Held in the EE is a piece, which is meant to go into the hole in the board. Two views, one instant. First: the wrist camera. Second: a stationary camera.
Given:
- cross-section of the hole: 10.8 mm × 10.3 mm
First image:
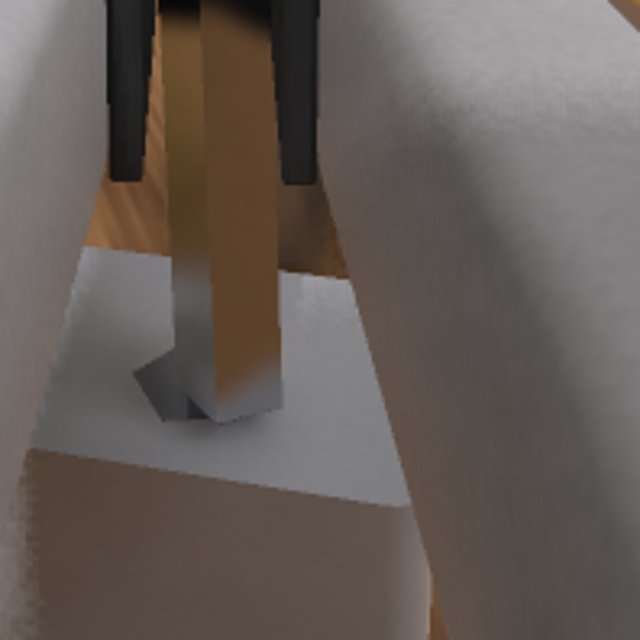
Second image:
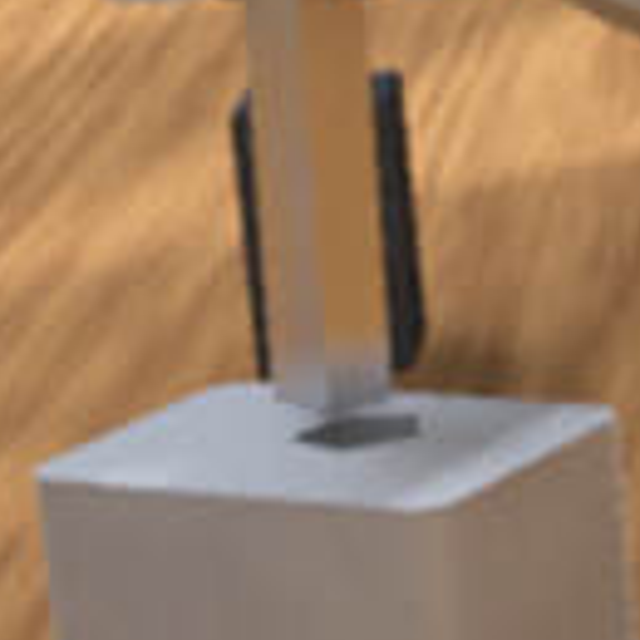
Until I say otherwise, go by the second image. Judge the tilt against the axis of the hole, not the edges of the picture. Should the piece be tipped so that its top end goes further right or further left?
left

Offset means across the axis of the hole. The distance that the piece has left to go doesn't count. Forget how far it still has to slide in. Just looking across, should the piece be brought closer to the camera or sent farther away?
closer

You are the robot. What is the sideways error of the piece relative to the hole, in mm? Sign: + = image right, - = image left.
-1.7 mm

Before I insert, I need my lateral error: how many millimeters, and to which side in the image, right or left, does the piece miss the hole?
1.7 mm, left

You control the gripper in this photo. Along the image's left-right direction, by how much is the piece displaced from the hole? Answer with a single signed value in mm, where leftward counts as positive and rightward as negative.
+1.7 mm
